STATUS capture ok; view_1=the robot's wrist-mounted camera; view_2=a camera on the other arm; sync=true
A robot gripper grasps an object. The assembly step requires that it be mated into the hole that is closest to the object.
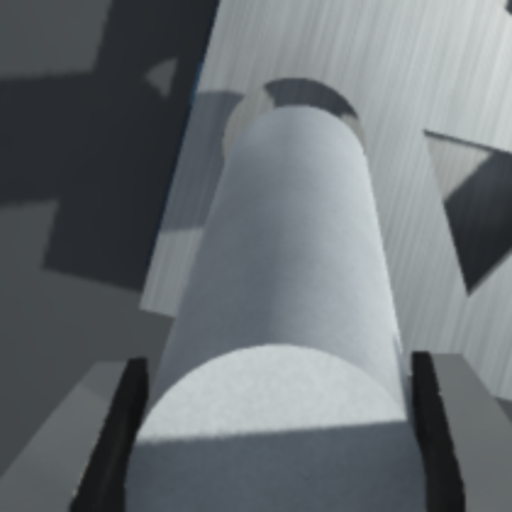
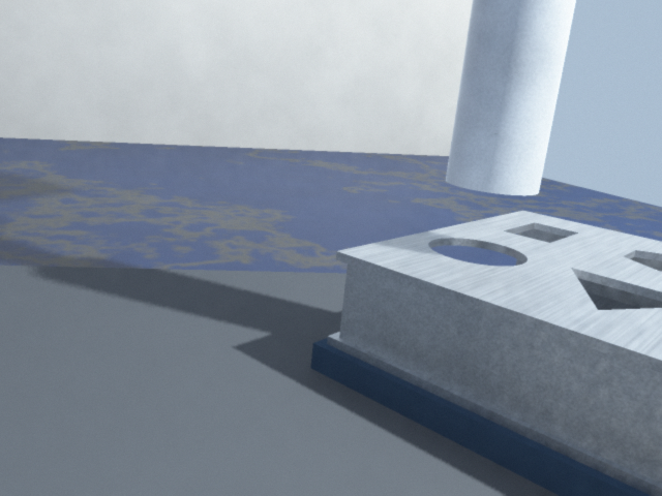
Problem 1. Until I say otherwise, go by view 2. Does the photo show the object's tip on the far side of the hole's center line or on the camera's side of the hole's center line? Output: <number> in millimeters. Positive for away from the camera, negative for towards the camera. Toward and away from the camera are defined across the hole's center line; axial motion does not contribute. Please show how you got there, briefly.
View 2: leading end at [491, 185], hole at [477, 251]
View 1: leading end at [296, 176], hole at [293, 149]
Let g be the gap along the axis, d the offset away from view 2's camera, and s the offset to the right in view 2
s ≈ 1.0 mm
In view 2 it looks 23.2 mm out along the axis: 0.97 g + 0.24 d = 23.2
In view 1 it looks 5.9 mm out along the axis: 0.24 g - 0.93 d - 0.26 s = 5.9
Solving: g = 24.0 mm, d = -0.4 mm
Answer: -0.4
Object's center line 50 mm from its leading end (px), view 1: [291, 258]
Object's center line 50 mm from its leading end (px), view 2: [517, 35]
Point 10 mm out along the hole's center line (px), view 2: [481, 224]
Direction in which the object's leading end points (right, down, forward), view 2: [-0.10, 0.96, 0.27]
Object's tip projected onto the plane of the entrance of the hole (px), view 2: [480, 251]
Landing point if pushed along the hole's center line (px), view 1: [298, 149]
